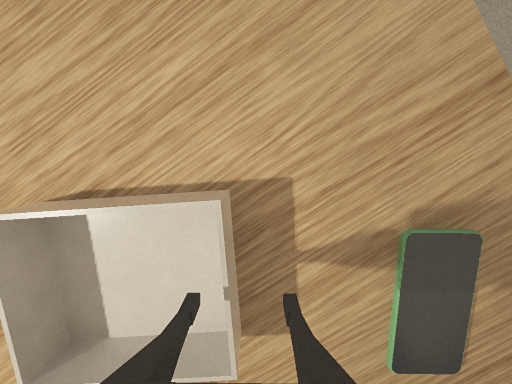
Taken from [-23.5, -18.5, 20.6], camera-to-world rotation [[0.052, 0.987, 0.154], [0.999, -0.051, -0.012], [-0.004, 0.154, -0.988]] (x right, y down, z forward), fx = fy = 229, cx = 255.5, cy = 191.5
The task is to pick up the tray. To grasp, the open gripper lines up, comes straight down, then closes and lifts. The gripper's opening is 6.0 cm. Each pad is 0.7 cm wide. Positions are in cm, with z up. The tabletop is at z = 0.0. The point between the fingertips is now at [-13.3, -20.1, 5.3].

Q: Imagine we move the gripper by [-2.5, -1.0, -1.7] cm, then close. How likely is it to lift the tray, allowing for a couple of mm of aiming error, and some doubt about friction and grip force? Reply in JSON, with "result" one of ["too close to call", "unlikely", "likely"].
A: {"result": "likely"}

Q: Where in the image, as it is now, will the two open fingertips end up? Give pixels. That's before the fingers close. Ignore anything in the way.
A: [190, 256] and [266, 257]
